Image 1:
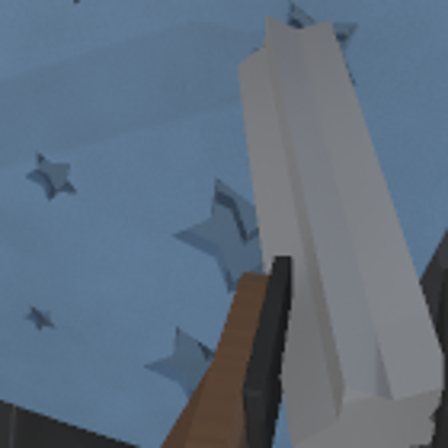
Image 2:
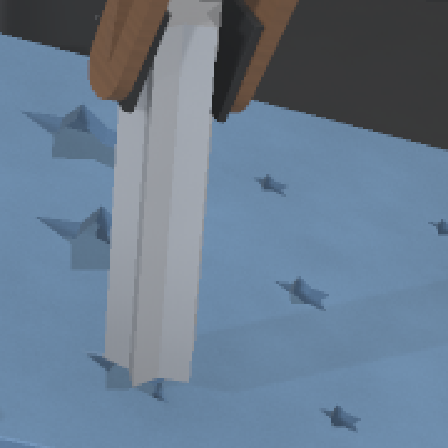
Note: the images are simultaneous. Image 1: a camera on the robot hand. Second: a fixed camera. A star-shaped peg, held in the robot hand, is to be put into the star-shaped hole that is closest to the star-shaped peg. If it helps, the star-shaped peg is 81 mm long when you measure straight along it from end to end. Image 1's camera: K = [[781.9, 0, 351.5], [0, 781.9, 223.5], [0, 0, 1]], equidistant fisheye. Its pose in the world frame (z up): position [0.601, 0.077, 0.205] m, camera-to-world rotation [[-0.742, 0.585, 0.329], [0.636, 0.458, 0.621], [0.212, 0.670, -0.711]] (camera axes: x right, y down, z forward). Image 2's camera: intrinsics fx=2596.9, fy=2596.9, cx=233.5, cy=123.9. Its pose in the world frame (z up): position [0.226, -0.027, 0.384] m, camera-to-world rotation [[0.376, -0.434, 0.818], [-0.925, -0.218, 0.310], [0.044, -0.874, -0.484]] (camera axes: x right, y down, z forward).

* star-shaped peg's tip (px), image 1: (290, 55)
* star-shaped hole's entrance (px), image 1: (309, 54)
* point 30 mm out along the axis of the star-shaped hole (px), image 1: (285, 134)
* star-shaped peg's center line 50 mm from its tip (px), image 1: (334, 238)
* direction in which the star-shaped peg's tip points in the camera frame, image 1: [-0.18, -0.67, 0.72]
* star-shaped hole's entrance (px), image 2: (132, 370)
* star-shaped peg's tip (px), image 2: (152, 362)
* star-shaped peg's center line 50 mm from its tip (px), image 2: (167, 152)
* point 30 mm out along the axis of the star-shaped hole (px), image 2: (181, 252)
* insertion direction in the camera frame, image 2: [-0.35, 0.84, 0.42]
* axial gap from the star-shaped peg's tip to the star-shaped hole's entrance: 2.9 mm
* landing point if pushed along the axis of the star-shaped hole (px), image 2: (147, 374)
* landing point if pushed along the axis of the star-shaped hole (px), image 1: (292, 49)

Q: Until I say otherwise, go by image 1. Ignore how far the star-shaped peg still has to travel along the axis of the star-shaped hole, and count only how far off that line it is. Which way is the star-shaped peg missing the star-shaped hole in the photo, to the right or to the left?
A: It's missing it to the left.

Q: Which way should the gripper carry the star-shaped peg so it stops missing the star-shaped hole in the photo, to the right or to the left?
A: It should carry it to the right.

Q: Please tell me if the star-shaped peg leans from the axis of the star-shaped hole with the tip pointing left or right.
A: left

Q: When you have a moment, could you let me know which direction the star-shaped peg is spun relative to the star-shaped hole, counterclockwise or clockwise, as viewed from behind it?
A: Counterclockwise

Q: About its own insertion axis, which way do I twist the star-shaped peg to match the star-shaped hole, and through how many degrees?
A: Clockwise, through 6 degrees.
